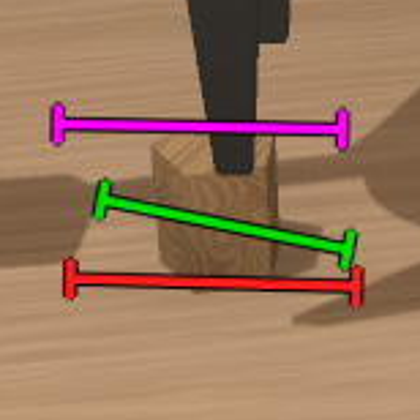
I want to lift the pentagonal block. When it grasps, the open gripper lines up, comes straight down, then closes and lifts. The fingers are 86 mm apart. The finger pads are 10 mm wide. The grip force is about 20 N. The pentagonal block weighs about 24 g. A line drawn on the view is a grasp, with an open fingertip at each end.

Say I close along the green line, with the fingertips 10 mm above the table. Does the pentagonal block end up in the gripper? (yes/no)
yes
